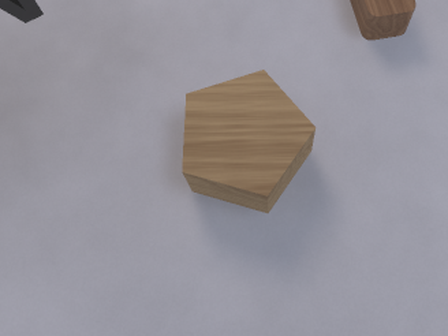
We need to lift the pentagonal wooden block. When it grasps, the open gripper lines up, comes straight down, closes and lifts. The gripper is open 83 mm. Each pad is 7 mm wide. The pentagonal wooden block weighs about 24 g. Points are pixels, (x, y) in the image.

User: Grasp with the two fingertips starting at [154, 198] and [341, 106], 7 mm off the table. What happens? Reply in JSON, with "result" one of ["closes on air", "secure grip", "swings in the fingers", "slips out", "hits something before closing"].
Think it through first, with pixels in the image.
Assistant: Way in: clear.
The fingers overlap it by 17 mm from their tips.
Width at the pads: 49 mm
Once gripped, the pads press on it about 5° from head-on.
Weight: about 24 g
Center of mass: [244, 142], 4 mm horizontally from the middle of where it's gripped
The pads can hold that.
Answer: {"result": "secure grip"}
